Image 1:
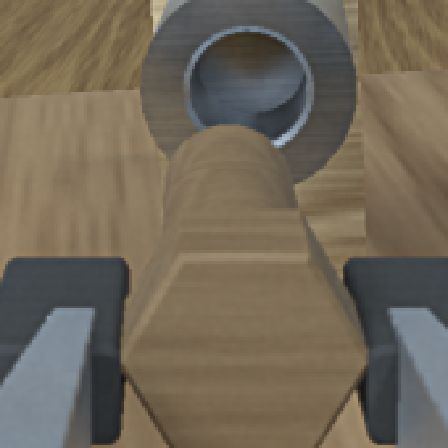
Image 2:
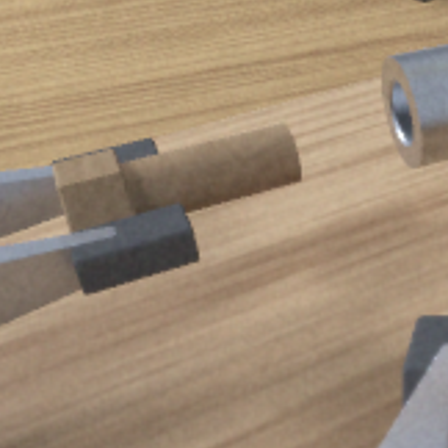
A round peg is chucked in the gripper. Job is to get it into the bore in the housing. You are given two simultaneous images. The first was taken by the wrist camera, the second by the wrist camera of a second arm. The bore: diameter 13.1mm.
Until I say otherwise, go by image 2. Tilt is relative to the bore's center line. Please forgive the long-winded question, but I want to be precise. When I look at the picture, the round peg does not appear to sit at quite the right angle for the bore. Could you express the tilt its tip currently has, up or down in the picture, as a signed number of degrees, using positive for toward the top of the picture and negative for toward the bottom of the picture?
+2°
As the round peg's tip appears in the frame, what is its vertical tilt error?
Tip tilted up
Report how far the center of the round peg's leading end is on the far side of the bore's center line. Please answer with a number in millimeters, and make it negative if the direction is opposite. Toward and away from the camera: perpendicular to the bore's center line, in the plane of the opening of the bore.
3
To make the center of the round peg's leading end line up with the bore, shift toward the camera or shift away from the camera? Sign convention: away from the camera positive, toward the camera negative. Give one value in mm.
-3
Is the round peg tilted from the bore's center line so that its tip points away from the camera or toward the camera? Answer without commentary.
Away
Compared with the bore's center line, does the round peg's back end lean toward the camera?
Yes
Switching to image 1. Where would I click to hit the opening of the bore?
[248, 90]
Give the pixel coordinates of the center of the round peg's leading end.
[228, 187]
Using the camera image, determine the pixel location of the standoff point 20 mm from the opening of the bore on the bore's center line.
[243, 139]
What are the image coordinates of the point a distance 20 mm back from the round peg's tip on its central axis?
[234, 257]
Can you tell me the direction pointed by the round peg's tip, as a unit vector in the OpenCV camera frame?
[0.00, -0.15, 0.99]
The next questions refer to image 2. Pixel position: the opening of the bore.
[400, 113]
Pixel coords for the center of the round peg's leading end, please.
[291, 152]
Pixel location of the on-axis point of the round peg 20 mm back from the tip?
[189, 179]
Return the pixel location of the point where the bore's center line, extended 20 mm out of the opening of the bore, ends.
[305, 134]
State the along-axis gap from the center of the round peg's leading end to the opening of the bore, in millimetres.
23
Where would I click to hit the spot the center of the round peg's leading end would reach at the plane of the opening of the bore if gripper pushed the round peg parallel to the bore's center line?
[399, 126]
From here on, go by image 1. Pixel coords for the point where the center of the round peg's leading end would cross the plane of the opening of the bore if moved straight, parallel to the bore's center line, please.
[236, 124]
